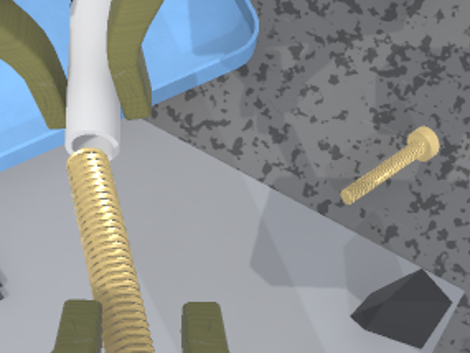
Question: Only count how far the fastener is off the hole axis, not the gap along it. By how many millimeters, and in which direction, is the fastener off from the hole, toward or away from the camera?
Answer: 13.2 mm toward the camera

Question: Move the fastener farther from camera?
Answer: Yes

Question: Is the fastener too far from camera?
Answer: No

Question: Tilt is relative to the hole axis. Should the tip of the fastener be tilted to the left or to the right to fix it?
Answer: The tip should be tilted to the right.

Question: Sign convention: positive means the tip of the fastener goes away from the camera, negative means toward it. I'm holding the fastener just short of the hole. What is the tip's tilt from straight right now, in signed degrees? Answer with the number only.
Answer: 12

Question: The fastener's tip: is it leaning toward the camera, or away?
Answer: away

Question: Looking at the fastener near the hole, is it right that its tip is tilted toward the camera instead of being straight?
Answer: No

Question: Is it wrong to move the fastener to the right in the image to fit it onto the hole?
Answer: No

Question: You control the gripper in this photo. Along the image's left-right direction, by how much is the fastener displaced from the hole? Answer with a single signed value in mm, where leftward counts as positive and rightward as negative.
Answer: +1.1 mm

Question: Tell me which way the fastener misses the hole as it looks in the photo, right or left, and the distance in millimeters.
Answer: Left, 1.1 millimeters
